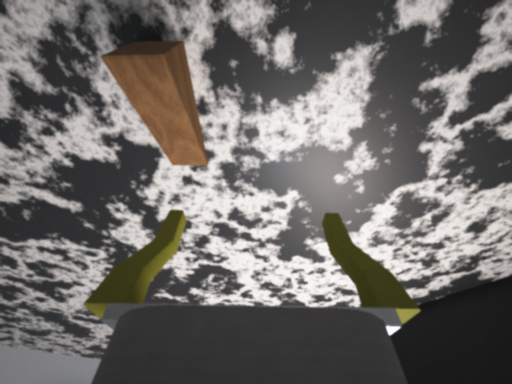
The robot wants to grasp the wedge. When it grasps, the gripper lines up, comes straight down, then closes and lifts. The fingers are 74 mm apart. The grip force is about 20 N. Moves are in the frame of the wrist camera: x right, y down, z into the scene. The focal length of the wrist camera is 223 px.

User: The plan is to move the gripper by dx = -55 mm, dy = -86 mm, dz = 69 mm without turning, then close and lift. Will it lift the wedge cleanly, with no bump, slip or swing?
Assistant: Yes.
